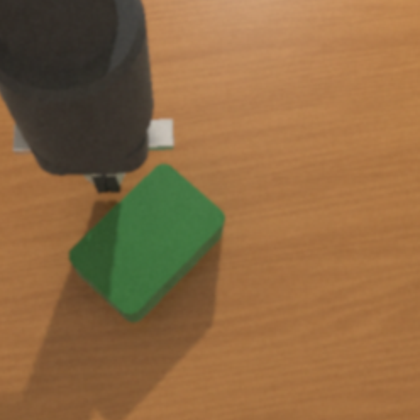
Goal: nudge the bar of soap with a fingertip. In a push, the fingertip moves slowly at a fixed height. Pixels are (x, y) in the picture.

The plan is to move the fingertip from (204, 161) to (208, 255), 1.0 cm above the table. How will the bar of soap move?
It slides, and turns clockwise by about 30° (seen from above).
